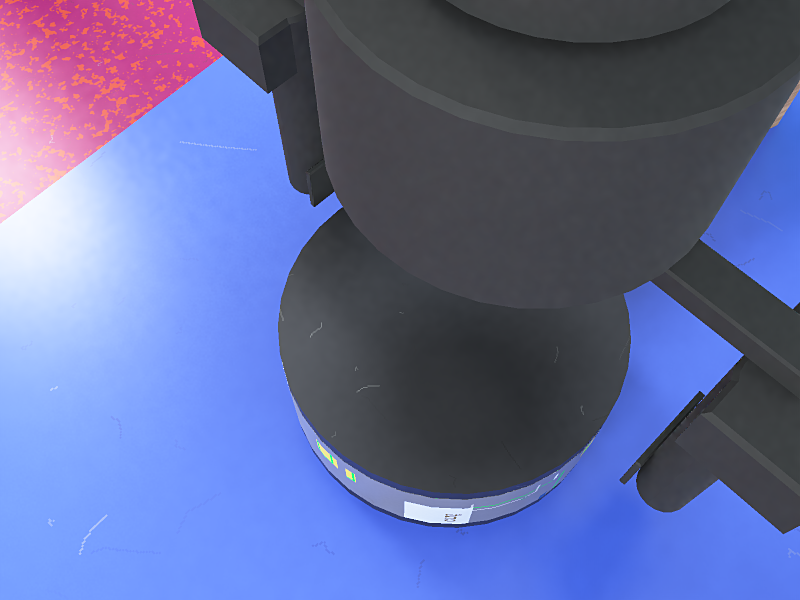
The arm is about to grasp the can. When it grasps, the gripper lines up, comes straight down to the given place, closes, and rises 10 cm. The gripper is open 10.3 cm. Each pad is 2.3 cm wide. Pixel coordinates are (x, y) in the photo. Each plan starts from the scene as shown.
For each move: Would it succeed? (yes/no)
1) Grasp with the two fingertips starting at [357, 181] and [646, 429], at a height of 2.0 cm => yes
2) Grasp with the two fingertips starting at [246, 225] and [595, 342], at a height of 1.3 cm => no
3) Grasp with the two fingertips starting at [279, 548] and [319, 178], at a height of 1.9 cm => no
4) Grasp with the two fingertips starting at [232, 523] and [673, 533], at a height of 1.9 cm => no
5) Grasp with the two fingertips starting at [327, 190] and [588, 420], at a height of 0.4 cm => no
